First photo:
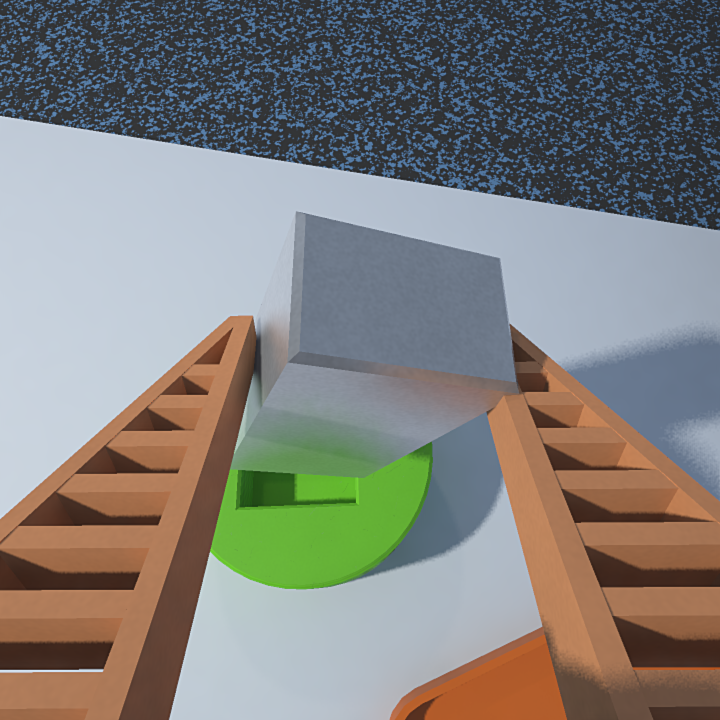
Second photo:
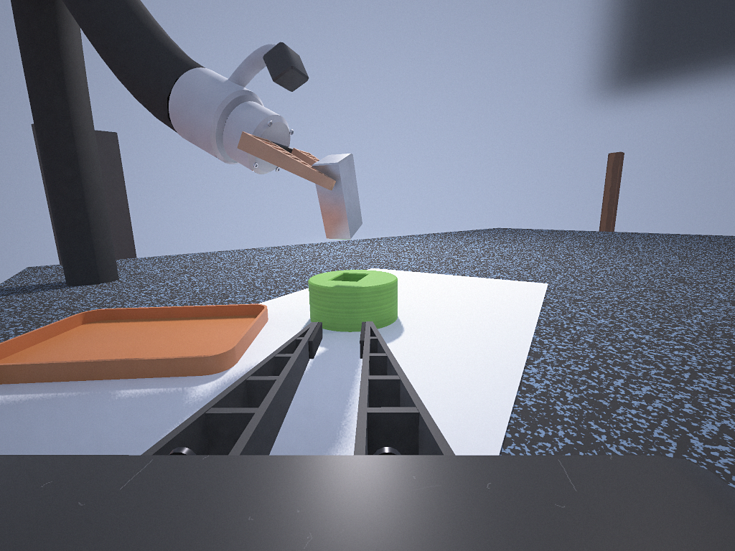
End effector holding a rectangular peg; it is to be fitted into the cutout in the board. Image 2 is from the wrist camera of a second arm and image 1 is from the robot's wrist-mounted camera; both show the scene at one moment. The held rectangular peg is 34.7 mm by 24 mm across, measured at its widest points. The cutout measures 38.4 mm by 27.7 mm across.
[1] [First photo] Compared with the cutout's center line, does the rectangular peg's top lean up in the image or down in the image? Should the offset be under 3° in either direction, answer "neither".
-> neither
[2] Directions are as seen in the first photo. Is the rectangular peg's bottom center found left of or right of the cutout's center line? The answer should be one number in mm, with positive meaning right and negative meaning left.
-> +5.6
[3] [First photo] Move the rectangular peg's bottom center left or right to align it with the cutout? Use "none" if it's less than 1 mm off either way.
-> Left
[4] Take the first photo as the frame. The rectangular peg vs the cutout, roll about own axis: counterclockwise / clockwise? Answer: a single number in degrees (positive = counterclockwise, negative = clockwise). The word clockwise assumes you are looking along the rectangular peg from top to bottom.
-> -2
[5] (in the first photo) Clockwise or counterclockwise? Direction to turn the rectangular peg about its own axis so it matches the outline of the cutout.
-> Counterclockwise
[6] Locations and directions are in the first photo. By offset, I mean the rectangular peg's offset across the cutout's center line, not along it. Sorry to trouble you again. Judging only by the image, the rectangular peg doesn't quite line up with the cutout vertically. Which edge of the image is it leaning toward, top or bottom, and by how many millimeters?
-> Bottom, 0.8 mm
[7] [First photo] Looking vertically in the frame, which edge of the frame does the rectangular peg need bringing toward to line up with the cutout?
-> The top edge
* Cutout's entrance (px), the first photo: [298, 462]
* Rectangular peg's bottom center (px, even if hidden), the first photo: [298, 427]
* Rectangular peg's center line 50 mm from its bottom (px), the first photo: [367, 349]
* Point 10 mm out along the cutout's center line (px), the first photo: [294, 455]
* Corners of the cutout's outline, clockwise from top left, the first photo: [243, 425], [353, 421], [356, 502], [238, 507]
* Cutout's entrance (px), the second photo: [349, 276]
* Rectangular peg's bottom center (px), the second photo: [345, 232]
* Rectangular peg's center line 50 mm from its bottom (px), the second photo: [336, 179]
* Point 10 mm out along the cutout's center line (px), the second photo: [349, 266]
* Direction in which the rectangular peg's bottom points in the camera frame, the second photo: [0.12, 0.85, 0.51]
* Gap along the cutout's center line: 44.7 mm
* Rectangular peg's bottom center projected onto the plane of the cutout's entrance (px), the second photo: [346, 277]
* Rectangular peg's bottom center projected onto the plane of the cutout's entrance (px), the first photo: [314, 464]
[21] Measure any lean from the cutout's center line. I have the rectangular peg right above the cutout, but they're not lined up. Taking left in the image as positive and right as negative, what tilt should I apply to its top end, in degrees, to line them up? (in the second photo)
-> -7°
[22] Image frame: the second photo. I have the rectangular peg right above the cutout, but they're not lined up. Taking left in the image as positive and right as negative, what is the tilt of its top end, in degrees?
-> 7°
